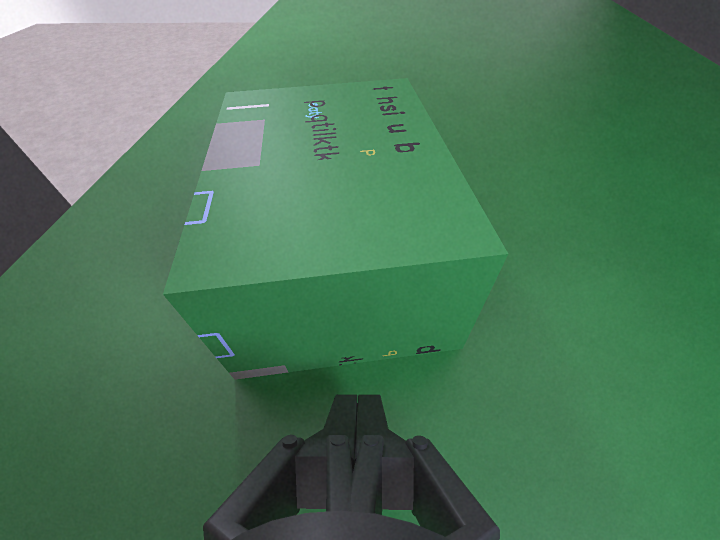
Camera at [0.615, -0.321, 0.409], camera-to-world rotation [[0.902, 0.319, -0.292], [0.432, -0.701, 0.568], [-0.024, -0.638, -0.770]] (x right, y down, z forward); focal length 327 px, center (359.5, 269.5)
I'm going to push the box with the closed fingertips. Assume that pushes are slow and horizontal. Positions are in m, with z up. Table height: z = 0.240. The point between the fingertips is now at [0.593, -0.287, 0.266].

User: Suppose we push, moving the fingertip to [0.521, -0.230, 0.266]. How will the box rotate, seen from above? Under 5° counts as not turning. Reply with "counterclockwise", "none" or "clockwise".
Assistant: clockwise
